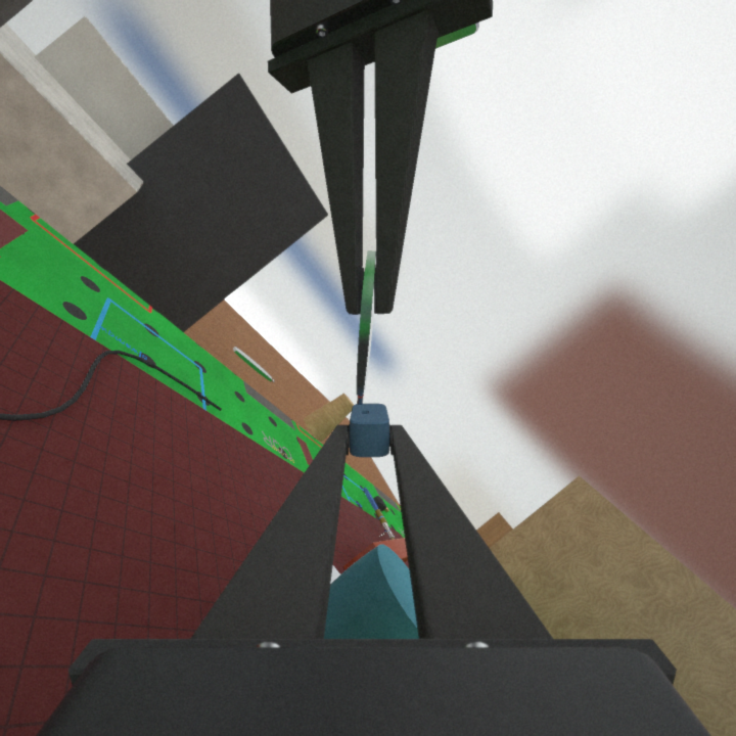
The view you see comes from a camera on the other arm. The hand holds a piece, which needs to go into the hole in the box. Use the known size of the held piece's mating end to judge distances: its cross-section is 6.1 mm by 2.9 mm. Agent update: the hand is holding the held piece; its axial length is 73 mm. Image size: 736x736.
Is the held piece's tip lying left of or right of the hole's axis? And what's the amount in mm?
Left, 2.4 mm
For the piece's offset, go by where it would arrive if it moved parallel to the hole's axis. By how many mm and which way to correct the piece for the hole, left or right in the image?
2.4 mm right
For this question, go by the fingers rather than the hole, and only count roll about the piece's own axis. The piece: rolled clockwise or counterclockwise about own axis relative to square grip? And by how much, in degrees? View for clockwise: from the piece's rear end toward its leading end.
Can't tell exactly from this view: probably between 6° clockwise and 34° counterclockwise. A closer look or another angle would help.
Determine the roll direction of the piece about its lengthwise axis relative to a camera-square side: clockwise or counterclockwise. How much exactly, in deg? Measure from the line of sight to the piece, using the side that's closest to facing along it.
Unclear from this view: probably between 18° clockwise and 22° counterclockwise. I'd look again from closer, or from another side.
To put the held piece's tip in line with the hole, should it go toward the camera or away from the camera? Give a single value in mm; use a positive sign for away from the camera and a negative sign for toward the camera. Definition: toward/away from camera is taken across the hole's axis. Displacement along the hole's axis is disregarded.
-2.1
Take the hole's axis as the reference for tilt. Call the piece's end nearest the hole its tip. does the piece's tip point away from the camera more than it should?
yes
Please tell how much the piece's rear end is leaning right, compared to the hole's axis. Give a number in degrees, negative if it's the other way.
5
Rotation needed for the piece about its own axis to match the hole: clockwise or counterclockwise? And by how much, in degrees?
Hard to tell from this view: probably between 17° clockwise and 23° counterclockwise. I'd look again from closer, or from another side.
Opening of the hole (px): x=364, y=412
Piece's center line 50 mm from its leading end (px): x=368, y=303
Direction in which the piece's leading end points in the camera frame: [-0.08, 0.96, 0.28]
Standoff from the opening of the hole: 4.4 mm
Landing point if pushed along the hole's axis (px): x=360, y=411
